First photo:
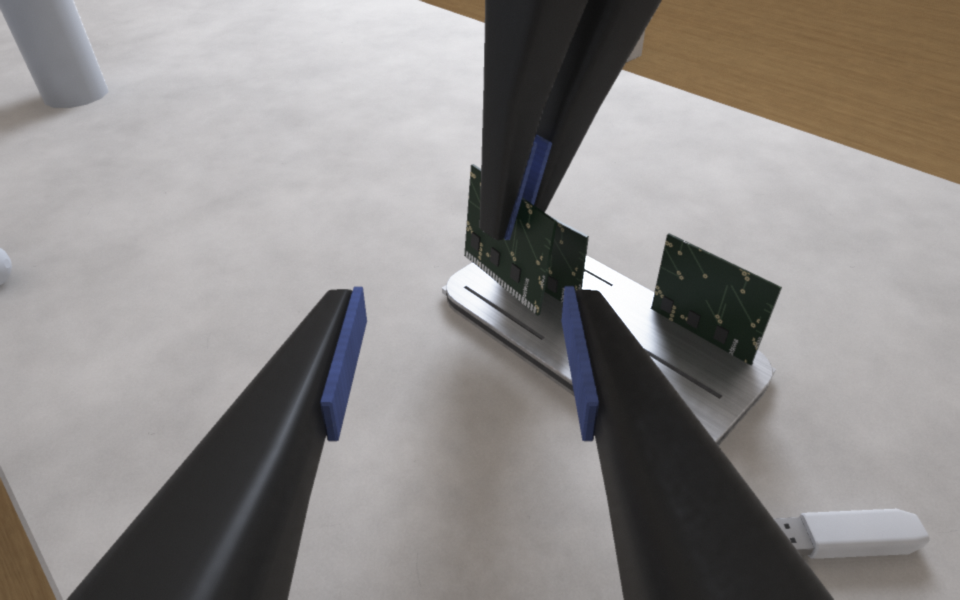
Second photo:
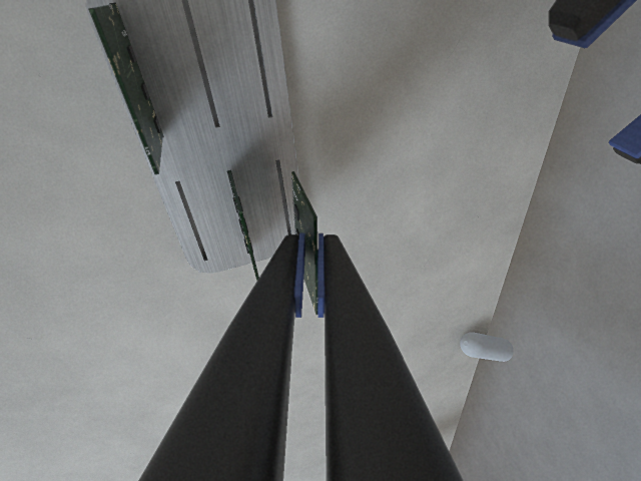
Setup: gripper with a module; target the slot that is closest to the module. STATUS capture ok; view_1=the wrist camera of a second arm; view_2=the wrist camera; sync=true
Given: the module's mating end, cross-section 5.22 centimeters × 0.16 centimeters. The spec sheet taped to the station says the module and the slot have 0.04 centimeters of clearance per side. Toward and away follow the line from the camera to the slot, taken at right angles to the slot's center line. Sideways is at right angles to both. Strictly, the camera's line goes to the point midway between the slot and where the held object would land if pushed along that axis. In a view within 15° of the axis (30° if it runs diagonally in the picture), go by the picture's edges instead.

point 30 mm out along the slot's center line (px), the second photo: (298, 229)
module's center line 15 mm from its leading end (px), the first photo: (503, 258)
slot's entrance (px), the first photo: (502, 311)
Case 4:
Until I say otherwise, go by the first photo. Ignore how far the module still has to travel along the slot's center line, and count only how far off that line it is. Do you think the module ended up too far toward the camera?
Yes
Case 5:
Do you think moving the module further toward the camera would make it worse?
Yes
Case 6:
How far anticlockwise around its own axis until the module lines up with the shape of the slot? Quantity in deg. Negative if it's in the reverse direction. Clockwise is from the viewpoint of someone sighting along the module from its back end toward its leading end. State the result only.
5
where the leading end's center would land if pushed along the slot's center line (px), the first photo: (500, 313)
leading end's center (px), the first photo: (500, 284)
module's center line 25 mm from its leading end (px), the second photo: (304, 240)
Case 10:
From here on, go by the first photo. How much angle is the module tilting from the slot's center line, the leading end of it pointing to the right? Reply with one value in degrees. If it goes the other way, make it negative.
-5
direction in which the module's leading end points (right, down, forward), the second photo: [-0.24, -0.52, 0.82]
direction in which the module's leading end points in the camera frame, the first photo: [-0.07, 0.75, 0.66]
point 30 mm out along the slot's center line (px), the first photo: (502, 262)
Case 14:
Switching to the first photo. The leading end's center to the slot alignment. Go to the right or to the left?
right
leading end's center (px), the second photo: (295, 216)
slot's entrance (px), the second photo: (284, 202)
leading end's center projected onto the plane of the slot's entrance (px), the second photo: (287, 201)
